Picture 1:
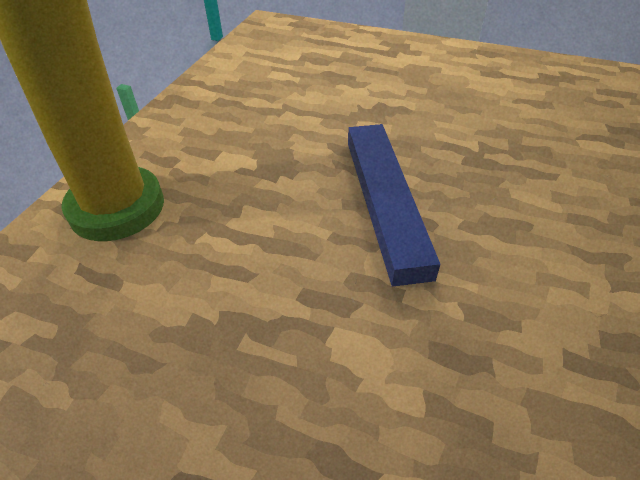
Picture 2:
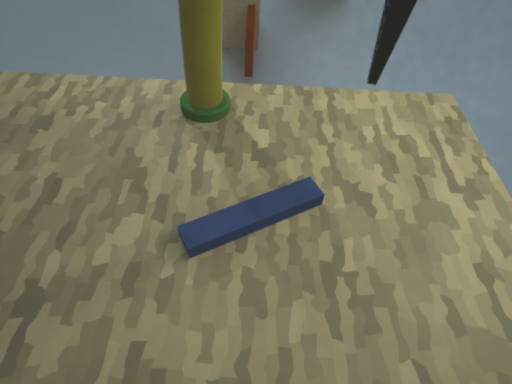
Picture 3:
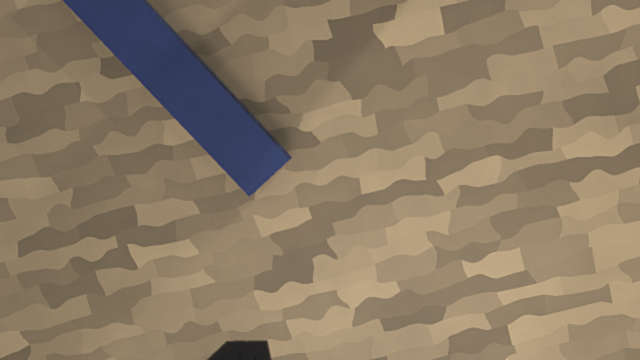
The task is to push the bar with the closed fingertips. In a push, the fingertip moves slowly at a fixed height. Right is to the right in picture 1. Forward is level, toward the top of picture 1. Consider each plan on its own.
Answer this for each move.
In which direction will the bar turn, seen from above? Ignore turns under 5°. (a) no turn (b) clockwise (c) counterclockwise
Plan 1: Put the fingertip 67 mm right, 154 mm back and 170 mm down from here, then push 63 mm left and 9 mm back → b
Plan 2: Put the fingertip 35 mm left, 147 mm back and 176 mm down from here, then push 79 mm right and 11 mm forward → c
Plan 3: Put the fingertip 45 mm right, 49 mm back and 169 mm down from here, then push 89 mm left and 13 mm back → c
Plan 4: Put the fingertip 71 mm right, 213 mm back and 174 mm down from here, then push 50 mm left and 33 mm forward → b
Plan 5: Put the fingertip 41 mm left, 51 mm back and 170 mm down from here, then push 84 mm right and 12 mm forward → b
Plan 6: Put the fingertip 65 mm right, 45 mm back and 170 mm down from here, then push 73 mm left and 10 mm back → c
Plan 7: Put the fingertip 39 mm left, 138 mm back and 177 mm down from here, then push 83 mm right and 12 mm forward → b
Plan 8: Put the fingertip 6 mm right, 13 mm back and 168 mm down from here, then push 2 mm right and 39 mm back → a
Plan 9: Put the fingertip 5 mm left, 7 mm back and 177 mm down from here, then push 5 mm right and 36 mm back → a
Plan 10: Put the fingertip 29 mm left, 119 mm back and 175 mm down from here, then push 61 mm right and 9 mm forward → b
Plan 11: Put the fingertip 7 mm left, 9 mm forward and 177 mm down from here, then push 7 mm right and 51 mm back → a
